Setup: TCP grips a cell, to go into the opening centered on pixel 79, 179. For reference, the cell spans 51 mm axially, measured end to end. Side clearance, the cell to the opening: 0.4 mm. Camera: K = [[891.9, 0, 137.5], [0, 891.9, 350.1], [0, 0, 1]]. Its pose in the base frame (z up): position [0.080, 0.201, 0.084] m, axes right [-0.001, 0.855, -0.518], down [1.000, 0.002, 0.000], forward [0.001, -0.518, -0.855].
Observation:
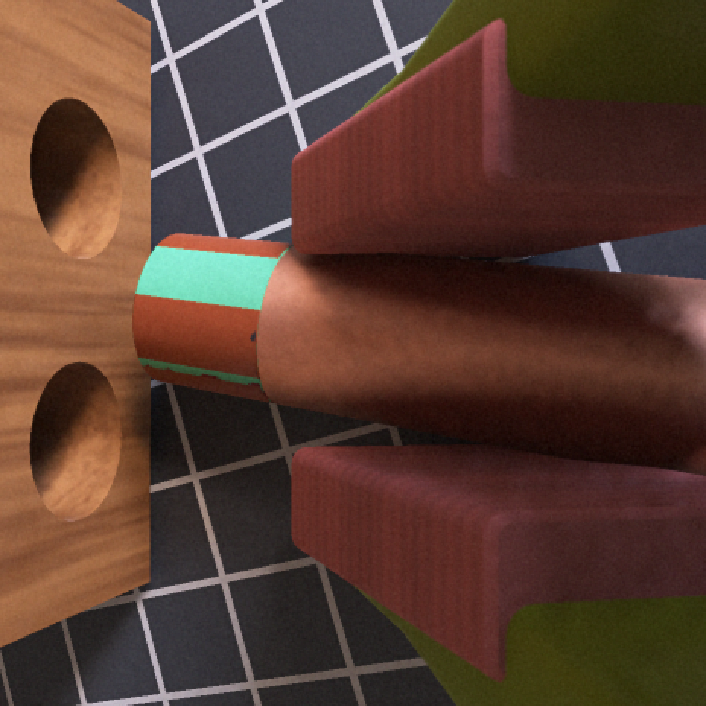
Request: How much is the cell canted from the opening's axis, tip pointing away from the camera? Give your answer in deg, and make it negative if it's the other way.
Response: 2
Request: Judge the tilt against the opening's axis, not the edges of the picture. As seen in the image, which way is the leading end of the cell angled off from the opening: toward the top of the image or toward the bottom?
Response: top
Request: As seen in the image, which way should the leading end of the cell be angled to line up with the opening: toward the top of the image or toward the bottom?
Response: bottom
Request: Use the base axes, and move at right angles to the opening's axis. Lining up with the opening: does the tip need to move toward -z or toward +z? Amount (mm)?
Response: +z, 5 mm
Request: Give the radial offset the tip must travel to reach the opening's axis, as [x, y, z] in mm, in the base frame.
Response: [-12.2, 0.0, 5.2]
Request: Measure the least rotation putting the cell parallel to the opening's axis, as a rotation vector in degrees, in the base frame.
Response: [-1, 0, 8]
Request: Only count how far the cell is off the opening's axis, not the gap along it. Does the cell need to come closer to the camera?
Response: Yes.
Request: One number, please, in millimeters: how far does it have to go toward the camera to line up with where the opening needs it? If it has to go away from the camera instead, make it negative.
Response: +3 mm
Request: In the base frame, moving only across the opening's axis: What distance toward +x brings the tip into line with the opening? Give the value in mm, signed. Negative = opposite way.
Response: -12
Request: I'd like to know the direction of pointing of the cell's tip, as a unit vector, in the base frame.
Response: [-0.14, -0.99, -0.01]
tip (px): (170, 307)
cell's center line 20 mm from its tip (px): (373, 336)
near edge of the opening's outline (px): (30, 177)
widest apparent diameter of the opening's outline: 162 px
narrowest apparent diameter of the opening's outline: 89 px
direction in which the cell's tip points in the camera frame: [-0.84, -0.14, 0.52]
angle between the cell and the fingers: 50°
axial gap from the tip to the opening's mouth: 7 mm
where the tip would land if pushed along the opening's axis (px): (109, 309)
